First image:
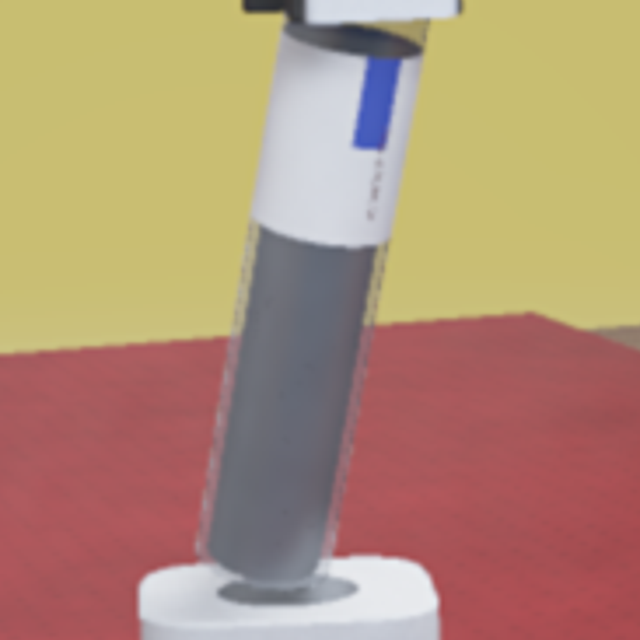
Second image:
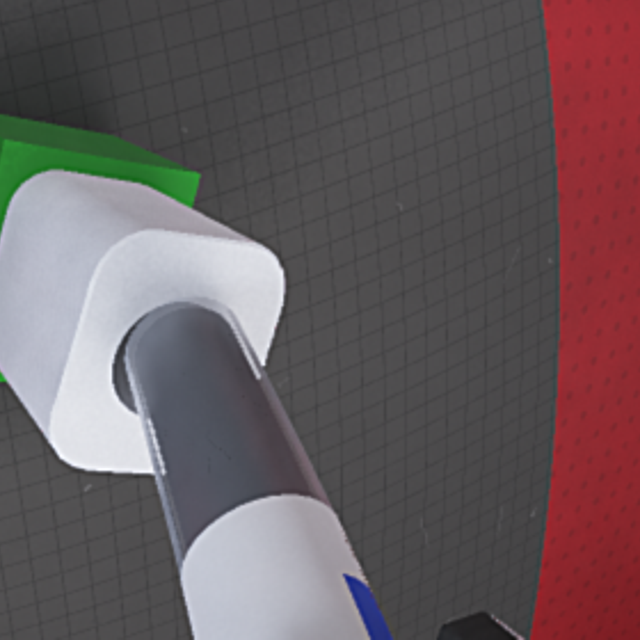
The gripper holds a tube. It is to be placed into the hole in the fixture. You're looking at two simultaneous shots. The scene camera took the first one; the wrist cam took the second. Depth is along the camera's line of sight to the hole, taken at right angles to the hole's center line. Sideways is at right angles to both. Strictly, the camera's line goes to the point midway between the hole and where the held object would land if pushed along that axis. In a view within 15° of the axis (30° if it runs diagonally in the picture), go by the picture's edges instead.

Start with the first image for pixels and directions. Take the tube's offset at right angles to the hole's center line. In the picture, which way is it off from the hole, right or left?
left
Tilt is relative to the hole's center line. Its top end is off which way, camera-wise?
Toward the camera.
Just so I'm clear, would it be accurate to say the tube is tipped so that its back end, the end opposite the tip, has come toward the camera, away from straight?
Yes
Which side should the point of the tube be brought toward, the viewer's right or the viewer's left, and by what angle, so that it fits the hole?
The viewer's right, 11°
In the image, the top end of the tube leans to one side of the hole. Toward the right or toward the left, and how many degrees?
Toward the right, 11°
